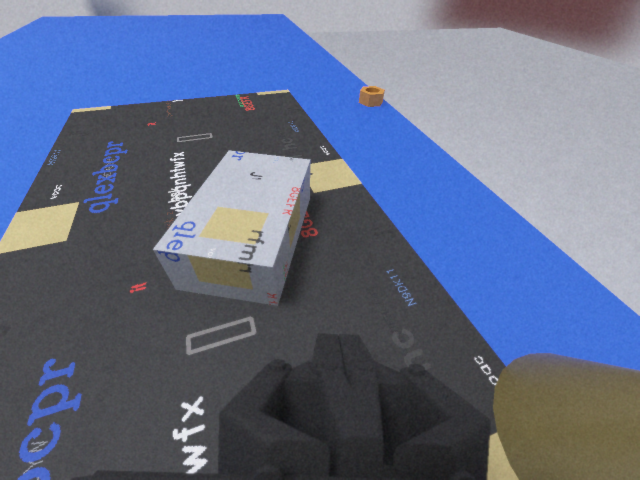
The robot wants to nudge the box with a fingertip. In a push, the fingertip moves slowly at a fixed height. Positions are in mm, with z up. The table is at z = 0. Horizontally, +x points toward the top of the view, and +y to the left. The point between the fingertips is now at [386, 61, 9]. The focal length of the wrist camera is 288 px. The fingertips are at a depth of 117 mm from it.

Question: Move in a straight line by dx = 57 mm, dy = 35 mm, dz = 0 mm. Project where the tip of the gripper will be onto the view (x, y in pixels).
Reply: [269, 254]

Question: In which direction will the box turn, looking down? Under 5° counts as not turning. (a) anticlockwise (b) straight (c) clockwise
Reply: c

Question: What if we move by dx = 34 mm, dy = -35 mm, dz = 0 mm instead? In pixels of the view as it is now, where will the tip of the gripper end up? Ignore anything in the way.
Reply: [405, 292]
